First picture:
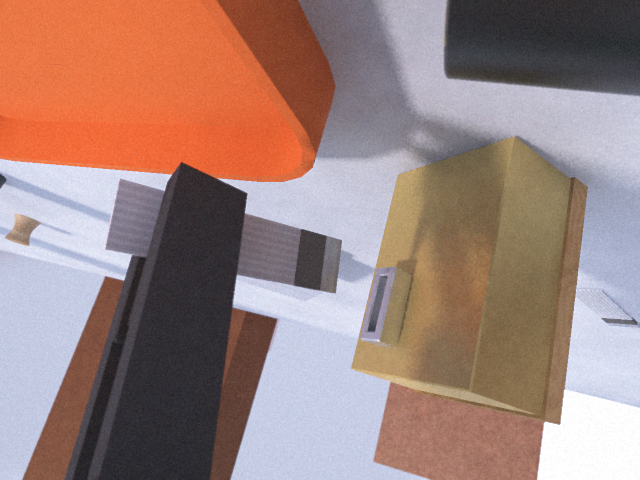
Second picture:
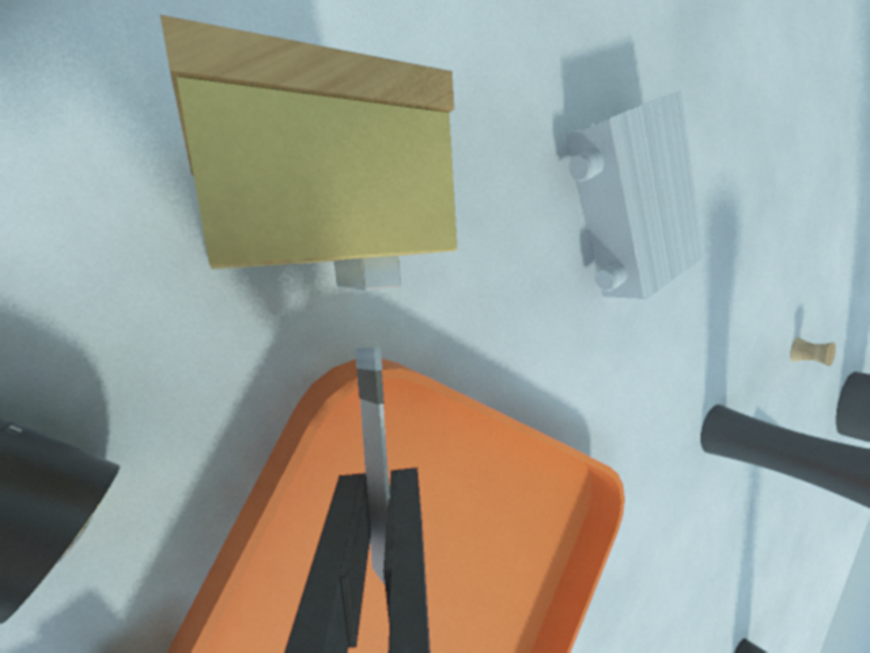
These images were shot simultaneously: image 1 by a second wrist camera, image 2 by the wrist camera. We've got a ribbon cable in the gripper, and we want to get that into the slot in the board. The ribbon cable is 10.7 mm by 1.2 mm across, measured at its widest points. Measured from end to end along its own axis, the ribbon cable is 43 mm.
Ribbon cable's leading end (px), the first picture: x=337, y=266
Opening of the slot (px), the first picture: x=376, y=302
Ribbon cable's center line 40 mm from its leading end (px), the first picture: x=135, y=219
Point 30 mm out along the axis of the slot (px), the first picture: x=251, y=250
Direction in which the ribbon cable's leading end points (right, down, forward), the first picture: [0.78, 0.21, 0.59]
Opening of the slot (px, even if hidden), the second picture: x=366, y=287
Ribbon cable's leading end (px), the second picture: x=367, y=347
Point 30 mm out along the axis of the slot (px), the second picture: x=382, y=446
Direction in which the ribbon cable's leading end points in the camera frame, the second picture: [-0.08, -1.00, 0.02]
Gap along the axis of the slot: 11.5 mm
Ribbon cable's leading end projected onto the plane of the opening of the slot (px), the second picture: x=360, y=286
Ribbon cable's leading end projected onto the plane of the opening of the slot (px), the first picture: x=380, y=285
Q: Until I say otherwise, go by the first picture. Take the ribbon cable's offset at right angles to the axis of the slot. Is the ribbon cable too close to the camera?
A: No.
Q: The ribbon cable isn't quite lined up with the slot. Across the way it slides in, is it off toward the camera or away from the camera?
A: away
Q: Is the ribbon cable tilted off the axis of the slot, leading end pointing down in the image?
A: No
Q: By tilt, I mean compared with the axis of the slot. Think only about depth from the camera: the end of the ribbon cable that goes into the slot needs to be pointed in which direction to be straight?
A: Toward the camera
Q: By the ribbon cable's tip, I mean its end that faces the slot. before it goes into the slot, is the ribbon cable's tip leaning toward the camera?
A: no
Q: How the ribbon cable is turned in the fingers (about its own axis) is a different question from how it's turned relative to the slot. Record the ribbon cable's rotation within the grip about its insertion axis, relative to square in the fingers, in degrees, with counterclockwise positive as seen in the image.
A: -26°
